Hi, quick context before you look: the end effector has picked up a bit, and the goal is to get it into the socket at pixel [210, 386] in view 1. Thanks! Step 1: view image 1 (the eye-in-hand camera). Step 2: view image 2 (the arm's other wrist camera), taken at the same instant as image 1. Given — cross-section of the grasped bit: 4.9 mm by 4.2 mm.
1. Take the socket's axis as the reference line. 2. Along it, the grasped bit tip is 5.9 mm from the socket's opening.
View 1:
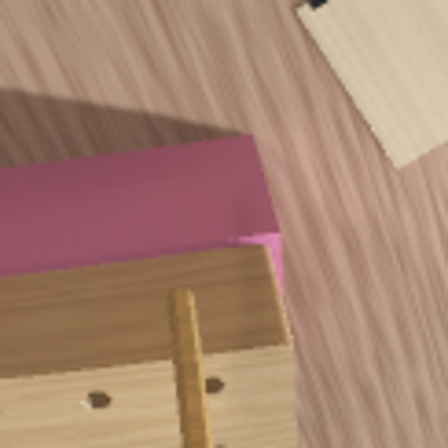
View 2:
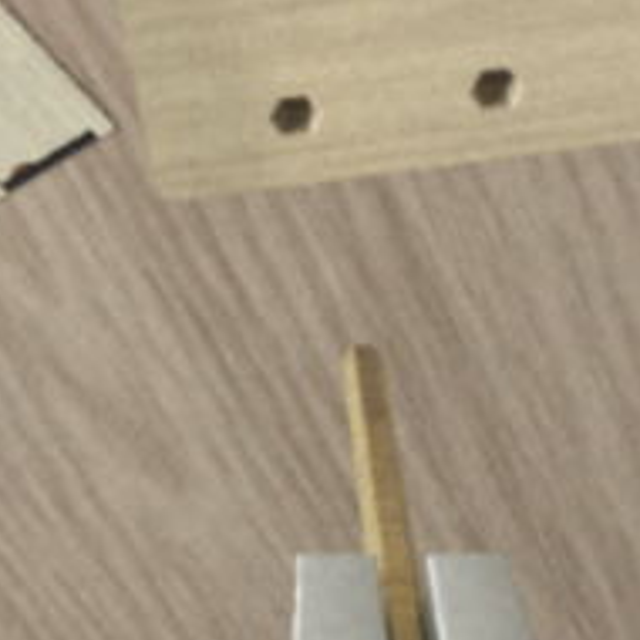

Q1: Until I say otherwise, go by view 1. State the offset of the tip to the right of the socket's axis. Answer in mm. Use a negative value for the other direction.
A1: -3
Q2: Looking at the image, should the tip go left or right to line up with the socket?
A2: Right
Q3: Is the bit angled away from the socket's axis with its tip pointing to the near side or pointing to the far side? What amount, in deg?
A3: Near side, 7°
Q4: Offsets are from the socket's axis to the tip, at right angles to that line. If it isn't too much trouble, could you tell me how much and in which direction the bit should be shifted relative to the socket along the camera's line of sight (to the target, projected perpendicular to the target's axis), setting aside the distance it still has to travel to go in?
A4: 31 mm away from the camera
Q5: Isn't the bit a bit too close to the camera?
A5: Yes
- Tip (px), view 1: (179, 294)
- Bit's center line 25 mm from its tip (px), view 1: (193, 410)
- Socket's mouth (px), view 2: (295, 116)
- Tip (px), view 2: (362, 359)
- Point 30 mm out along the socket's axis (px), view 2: (311, 276)
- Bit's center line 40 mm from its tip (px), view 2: (395, 586)
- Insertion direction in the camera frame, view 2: [0.01, -0.49, 0.87]
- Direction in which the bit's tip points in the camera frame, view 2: [0.02, -0.38, 0.93]
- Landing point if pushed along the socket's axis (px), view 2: (358, 327)
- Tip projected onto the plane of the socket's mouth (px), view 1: (176, 272)
